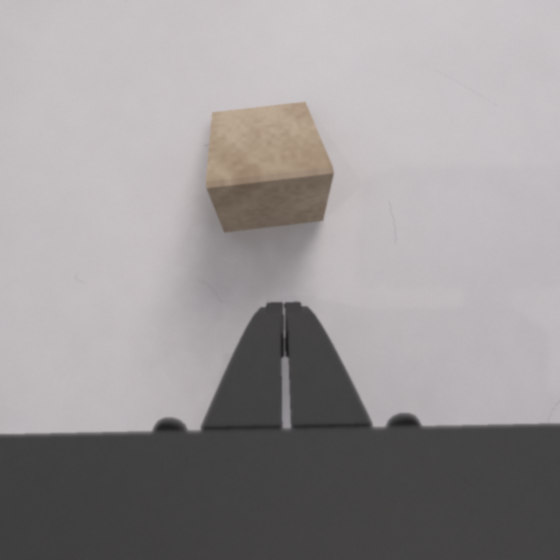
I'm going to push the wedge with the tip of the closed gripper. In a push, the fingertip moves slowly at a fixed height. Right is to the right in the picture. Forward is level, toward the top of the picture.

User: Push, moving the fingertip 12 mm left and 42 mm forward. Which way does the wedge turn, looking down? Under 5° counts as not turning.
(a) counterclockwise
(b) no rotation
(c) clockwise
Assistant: c

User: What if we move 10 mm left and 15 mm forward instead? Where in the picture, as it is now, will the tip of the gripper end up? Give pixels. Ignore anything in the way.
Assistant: (252, 267)

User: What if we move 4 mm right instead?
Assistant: (295, 313)
